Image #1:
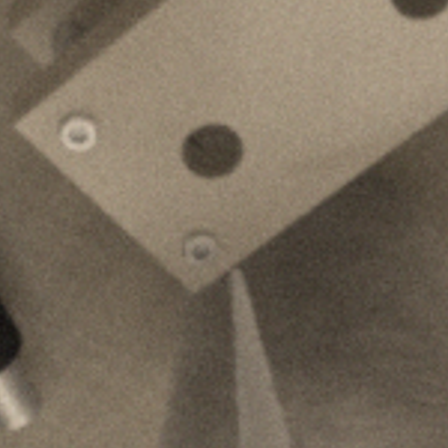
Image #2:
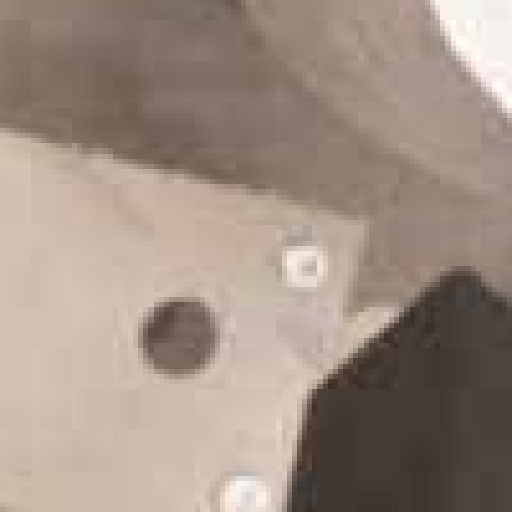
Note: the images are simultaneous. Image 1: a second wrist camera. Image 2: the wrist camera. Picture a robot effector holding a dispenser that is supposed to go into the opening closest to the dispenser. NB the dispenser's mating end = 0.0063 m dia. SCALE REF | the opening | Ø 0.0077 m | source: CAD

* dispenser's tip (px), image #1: [236, 273]
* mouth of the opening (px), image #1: [212, 151]
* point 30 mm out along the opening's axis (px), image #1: [237, 302]
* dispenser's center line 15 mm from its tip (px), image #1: [249, 353]
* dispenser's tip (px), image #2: [259, 315]
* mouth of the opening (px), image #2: [179, 337]
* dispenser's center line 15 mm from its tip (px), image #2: [301, 337]
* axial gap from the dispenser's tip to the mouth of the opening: 17.6 mm
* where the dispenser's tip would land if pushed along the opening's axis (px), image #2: [216, 293]
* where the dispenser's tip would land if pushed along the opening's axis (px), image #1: [222, 188]
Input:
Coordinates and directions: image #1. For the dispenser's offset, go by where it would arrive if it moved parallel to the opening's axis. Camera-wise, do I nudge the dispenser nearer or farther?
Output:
nearer
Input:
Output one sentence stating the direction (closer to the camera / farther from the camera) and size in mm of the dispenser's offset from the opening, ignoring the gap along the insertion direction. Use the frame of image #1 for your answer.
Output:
The dispenser is 5.4 mm farther from the camera.
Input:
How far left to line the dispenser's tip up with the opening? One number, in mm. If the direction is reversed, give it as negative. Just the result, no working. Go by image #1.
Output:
0.5
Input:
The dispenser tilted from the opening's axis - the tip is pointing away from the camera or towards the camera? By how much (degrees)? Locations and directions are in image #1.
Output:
0°
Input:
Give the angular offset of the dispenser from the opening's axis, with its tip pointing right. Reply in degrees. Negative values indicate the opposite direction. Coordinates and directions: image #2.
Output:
0
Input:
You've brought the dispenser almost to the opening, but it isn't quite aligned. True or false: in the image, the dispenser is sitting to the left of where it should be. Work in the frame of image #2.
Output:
False
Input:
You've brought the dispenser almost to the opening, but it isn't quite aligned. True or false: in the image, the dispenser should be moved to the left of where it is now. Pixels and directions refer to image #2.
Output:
True
